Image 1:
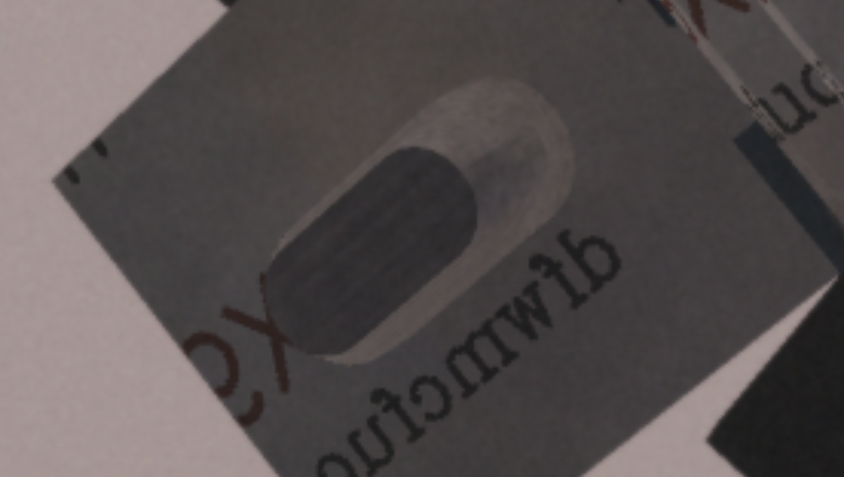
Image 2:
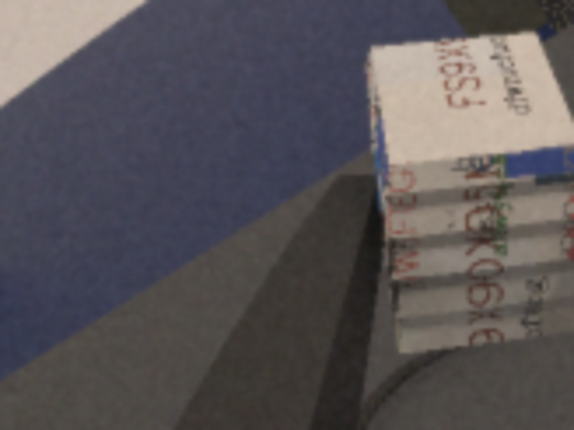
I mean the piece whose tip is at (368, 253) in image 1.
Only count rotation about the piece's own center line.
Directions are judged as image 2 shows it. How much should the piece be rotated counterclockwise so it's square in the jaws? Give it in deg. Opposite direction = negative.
-11
